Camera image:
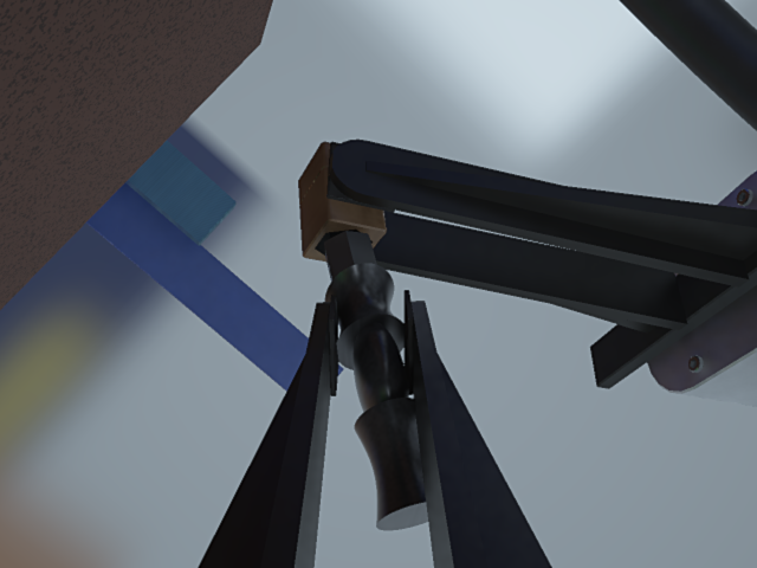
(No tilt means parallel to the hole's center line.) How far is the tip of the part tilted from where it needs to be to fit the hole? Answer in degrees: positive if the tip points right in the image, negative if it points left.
-7°
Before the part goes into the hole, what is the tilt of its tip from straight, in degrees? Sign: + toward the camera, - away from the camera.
+3°
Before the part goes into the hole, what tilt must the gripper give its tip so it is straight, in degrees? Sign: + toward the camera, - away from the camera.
-3°
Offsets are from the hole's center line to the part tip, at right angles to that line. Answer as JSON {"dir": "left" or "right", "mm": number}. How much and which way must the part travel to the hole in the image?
{"dir": "left", "mm": 0.7}
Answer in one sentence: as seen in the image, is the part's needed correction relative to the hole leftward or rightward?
Its needed correction is leftward.
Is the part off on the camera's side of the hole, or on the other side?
the camera's side
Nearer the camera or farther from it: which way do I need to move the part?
Farther from it.
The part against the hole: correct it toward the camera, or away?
away
